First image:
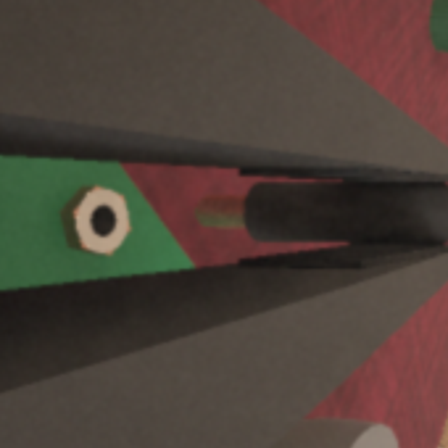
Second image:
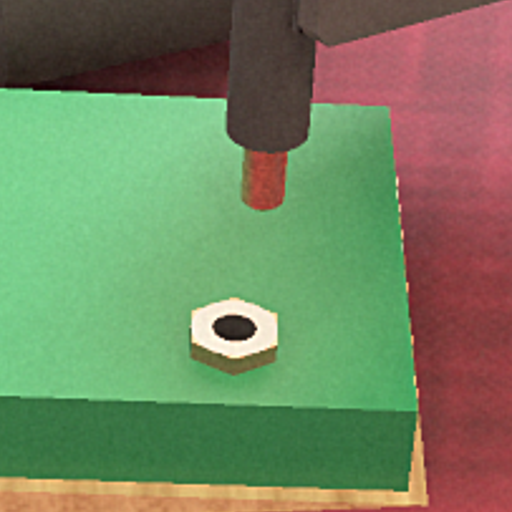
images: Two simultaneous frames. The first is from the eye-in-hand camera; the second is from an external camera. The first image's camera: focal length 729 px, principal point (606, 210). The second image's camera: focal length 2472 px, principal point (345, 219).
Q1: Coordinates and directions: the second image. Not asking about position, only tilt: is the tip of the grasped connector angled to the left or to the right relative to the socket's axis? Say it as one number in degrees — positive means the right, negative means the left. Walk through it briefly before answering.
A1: Tip at (261, 202)
20 mm back along its center line: (271, 67)
If it were straight, that would be at (271, 67)
The difference has a component of 0.0 px to the left
At about 8.29 px/mm, that's 0.0 / 8.29 = 0.0 mm
Its rear end leans asin(0.0 / 20) = 0° that way
Answer: 0

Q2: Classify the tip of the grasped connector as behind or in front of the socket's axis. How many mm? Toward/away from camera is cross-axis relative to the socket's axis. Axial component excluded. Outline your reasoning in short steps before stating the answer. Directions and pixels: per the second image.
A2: The second image: tip at (261, 202), socket at (234, 328)
The first image: tip at (202, 211), socket at (103, 220)
Let g be the gap along the axis, d the offset away from the second image's camera, and s the offset to the right in the second image
s ≈ 2.4 mm
In the second image it looks 15.9 mm out along the axis: 0.79 g + 0.62 d = 15.9
In the first image it looks 14.1 mm out along the axis: 0.74 g - 0.49 d - 0.46 s = 14.1
Solving: g = 20.4 mm, d = -0.3 mm
Answer: 0.3 mm in front

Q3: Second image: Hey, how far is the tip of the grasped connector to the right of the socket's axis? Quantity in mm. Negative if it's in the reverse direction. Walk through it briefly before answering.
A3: Tip at (261, 202), socket at (234, 328)
Gap along the axis ≈ 20.4 mm
Pushed straight in, it lands at (252, 330)
Its miss has a component of 18.1 px to the right
Scale that way ≈ 7.69 px/mm
Offset = 18.1 / 7.69 = 2.4 mm
Answer: 2.4

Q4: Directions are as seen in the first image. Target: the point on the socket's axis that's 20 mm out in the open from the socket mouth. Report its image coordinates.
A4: (206, 221)

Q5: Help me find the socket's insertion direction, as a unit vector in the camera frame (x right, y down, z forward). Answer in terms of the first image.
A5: [-0.99, -0.01, 0.13]

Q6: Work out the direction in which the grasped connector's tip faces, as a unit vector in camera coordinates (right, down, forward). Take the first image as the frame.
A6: [-0.99, -0.01, 0.13]

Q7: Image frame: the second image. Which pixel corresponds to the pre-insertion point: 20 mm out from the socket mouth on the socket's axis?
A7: (243, 203)

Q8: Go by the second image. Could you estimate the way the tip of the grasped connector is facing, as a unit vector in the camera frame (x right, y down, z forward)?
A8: [-0.08, 0.81, 0.58]

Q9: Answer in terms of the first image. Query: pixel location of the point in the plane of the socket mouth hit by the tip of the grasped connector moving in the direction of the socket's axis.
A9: (96, 210)

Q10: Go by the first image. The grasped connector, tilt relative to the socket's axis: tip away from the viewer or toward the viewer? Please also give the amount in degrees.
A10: 0°
